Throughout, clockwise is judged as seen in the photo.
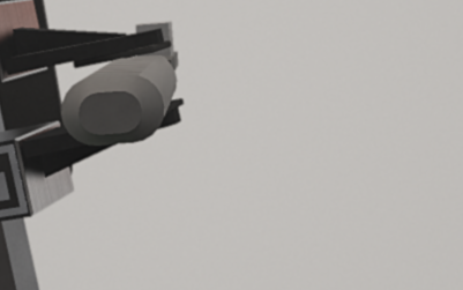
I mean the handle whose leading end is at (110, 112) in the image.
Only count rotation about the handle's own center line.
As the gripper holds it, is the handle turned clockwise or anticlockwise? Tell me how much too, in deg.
8 degrees clockwise
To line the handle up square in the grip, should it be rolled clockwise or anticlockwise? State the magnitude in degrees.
8 degrees anticlockwise
